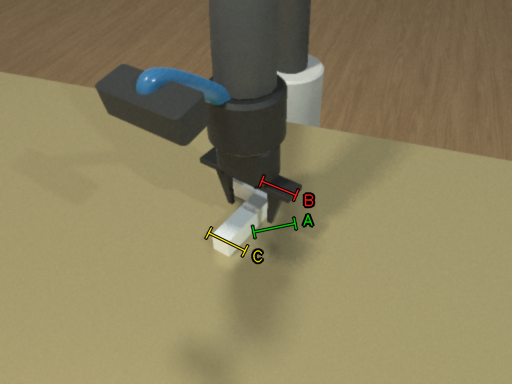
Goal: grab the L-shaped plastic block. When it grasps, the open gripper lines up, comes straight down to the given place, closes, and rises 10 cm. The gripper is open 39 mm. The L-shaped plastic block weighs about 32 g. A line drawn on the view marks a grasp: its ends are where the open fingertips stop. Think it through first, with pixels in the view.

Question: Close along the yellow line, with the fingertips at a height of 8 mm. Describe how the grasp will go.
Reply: Open fingertips: (208, 232) and (245, 250)
Way in: clear.
The fingers overlap it by 10 mm from their tips.
Width at the pads: 16 mm
Once gripped, the pads press on it head-on.
Weight: about 32 g
Center of mass: (248, 209), 43 mm horizontally from the middle of where it's gripped
The pads can hold that.
Answer: It's held firmly, and lifts cleanly.
